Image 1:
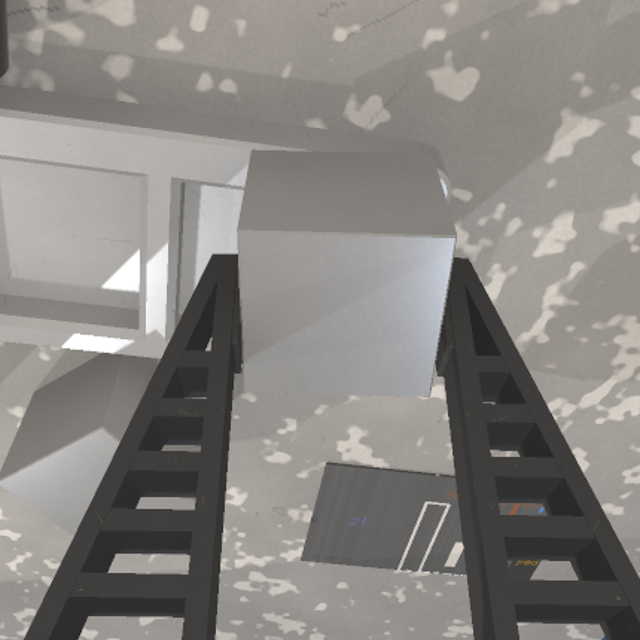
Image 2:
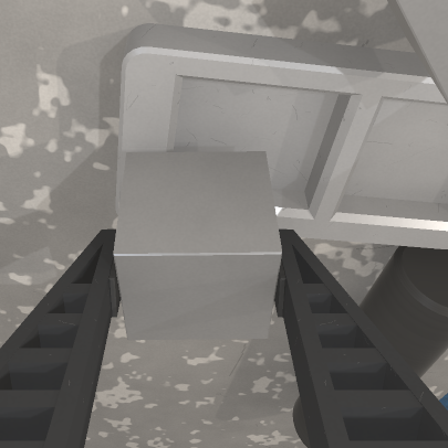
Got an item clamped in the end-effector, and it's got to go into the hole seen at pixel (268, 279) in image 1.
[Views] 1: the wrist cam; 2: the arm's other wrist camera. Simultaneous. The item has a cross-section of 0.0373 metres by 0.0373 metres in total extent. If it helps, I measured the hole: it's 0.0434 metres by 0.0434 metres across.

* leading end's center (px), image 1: [337, 229]
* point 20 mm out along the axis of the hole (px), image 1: [264, 334]
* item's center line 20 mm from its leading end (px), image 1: [339, 280]
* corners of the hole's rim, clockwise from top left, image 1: [179, 186], [377, 212], [342, 357], [173, 338]
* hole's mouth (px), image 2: [252, 155]
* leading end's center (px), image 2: [196, 198]
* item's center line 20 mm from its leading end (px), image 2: [197, 255]
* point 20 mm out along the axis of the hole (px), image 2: [259, 209]
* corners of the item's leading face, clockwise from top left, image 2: [126, 151], [265, 150], [255, 237], [136, 238]
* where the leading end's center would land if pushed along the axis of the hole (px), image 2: [196, 193]
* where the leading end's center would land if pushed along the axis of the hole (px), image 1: [337, 225]

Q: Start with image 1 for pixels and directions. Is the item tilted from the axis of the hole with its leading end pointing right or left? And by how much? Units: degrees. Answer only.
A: right, 1 degree

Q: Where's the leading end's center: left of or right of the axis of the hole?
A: right

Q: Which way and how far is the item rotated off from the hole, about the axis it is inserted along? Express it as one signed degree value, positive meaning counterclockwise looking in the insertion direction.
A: +7°

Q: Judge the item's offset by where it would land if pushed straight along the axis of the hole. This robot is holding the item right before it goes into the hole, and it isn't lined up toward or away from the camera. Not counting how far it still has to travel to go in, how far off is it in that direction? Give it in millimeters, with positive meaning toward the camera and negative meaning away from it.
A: +15 mm

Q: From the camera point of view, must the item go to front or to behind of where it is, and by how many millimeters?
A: To behind, 15 mm

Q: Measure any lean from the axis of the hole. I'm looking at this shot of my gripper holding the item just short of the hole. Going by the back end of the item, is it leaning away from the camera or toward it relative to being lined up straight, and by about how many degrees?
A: Toward the camera, 2°

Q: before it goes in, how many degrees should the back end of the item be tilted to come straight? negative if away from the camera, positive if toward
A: -2°
